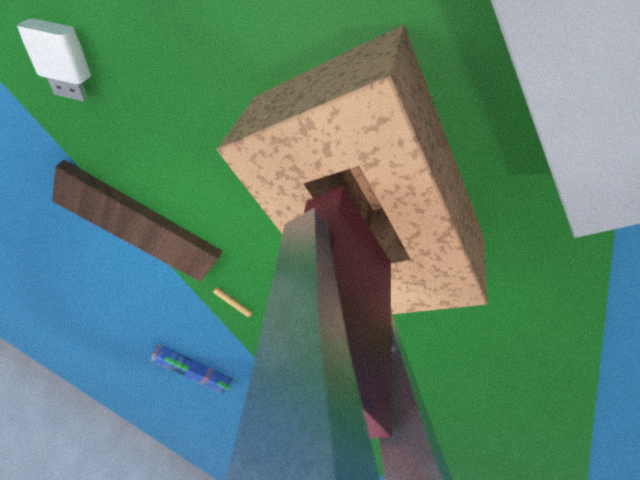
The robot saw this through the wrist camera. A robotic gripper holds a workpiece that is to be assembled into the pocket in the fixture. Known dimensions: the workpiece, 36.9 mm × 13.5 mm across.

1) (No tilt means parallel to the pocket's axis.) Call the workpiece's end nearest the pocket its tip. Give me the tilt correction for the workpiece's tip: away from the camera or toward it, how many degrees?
Toward the camera, 5.1°

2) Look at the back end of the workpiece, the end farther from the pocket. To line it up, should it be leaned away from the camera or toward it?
Away

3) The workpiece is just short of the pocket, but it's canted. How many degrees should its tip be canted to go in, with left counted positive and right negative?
-5.8°

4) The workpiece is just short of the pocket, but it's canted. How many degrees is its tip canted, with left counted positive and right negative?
+5.8°

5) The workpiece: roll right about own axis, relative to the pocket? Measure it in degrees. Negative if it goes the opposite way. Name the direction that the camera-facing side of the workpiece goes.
-1.7

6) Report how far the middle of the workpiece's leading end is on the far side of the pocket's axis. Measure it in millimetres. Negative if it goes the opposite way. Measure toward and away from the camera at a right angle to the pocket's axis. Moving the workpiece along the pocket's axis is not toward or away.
+1

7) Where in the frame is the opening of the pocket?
[359, 223]

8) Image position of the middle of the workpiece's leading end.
[351, 232]

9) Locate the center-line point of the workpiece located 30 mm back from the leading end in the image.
[343, 299]

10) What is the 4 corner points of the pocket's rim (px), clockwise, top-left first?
[302, 183], [359, 165], [411, 259], [360, 268]

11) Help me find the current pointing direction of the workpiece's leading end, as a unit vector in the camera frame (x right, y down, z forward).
[0.13, -0.67, 0.73]

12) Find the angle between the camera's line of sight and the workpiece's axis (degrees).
41.3°

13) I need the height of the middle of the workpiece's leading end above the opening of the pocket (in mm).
4 mm

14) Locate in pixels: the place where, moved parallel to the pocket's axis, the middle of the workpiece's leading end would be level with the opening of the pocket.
[352, 225]
